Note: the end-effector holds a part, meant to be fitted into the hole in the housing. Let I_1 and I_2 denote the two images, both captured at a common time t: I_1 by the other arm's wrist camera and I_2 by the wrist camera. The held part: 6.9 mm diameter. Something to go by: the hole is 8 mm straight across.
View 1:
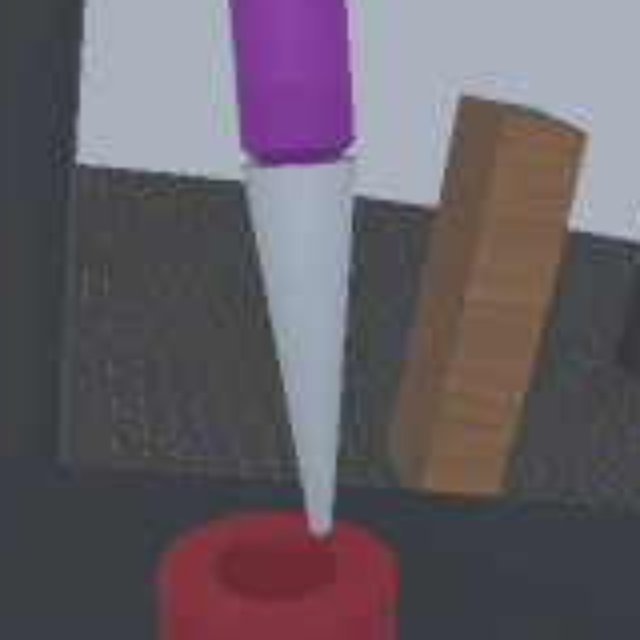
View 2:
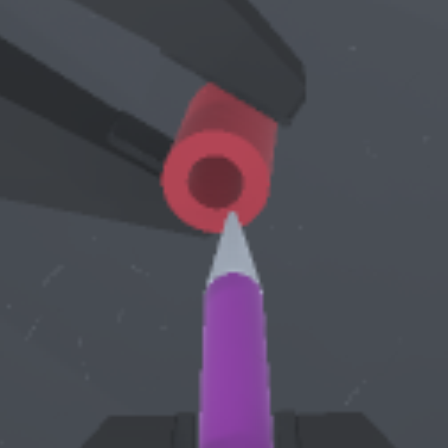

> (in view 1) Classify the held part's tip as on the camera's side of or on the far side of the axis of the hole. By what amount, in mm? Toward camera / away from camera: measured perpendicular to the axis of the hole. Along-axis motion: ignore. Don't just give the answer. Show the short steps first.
View 1: tip at (320, 529), hole at (276, 567)
View 2: tip at (232, 216), hole at (215, 182)
Let g be the gap along the axis, d the offset away from view 1's camera, and s the offset to the right in view 1
s ≈ 2.9 mm
In view 1 it looks 2.5 mm out along the axis: 0.86 g + 0.5 d - 0.01 s = 2.5
In view 2 it looks 3.6 mm across the axis (right is positive): 0.95 d - 0.31 s = 3.6
Solving: g = 0.2 mm, d = 4.7 mm
Answer: 4.7 mm to the far side

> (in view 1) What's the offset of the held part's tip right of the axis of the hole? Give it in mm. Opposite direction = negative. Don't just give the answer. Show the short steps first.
Tip at (320, 529), hole at (276, 567)
Gap along the axis ≈ 0.2 mm
Pushed straight in, it lands at (320, 531)
Its miss has a component of 44.6 px right
Scale that way ≈ 15.42 px/mm
Offset = 44.6 / 15.42 = 2.9 mm
Answer: 2.9

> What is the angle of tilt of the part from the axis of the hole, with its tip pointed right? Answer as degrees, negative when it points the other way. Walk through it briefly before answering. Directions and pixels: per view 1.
Tip at (320, 529)
30 mm back along its center line: (292, 66)
If it were straight, that would be at (317, 67)
The difference has a component of 24.5 px left
At about 17.16 px/mm, that's 24.5 / 17.16 = 1.4 mm
Its tail end leans asin(1.4 / 30) = 3° that way, so its tip points right
Answer: 3

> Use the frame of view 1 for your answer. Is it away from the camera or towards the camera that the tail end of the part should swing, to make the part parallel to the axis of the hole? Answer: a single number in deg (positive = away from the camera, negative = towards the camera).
-4
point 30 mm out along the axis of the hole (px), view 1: (265, 79)
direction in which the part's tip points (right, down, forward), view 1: [0.08, 0.92, 0.40]
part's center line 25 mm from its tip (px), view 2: (233, 298)
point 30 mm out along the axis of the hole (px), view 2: (189, 276)
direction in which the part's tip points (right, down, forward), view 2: [0.05, -0.38, 0.92]
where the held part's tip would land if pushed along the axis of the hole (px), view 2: (232, 216)

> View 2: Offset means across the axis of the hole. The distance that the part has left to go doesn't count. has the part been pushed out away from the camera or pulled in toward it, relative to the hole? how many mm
pushed out away from the camera, 4.3 mm
